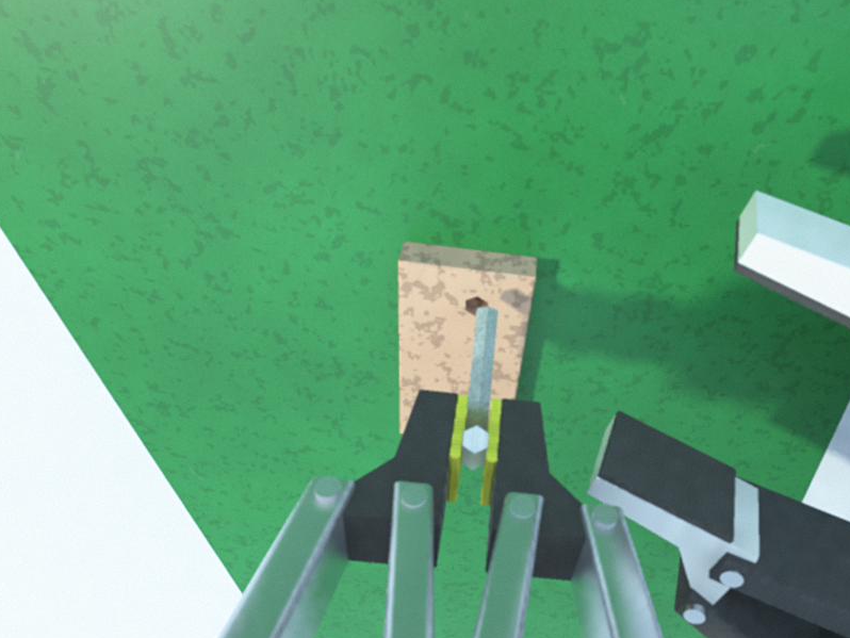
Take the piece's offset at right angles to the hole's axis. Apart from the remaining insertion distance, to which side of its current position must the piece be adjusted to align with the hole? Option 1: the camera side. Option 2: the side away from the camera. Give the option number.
2

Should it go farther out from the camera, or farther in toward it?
Farther out from the camera, 4.8 mm.

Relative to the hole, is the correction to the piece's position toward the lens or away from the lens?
Away from the lens

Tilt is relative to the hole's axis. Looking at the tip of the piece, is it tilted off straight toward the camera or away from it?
Toward

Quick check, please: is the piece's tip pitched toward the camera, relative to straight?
Yes

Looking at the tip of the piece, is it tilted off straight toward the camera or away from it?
Toward

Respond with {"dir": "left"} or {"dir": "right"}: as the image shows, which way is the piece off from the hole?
{"dir": "right"}
